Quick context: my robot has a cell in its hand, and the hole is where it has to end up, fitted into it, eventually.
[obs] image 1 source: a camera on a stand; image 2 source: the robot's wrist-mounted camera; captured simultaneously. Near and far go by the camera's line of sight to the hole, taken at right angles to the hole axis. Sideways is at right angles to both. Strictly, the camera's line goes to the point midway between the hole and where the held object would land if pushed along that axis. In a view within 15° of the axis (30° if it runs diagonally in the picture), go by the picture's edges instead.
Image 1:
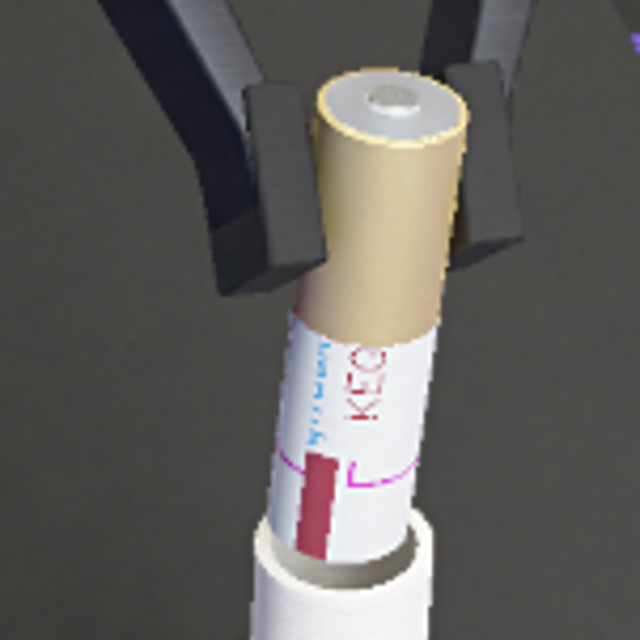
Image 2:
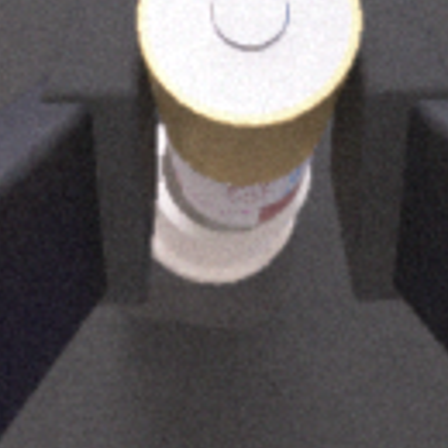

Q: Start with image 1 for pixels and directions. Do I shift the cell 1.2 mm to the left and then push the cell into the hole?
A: Not yet. That move goes the wrong way. Swing the cell's tail end 4° to the left and 5° nearer to the camera, pivoting on its lower end. Shift the cell 1.2 mm to the right. Then guide it straight in.
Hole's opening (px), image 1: [344, 542]
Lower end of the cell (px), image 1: [336, 523]
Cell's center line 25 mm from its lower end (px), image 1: [355, 381]
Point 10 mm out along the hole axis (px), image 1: [346, 490]
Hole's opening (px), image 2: [230, 166]
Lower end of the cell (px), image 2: [240, 161]
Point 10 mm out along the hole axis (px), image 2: [236, 150]
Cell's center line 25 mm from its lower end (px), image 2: [242, 126]
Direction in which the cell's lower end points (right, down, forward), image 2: [-0.01, 0.22, 0.98]
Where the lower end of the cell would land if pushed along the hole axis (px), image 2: [237, 167]
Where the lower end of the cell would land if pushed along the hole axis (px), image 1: [335, 543]
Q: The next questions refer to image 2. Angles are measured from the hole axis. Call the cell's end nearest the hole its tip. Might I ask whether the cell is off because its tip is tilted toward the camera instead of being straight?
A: No
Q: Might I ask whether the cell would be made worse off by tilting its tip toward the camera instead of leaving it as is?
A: No
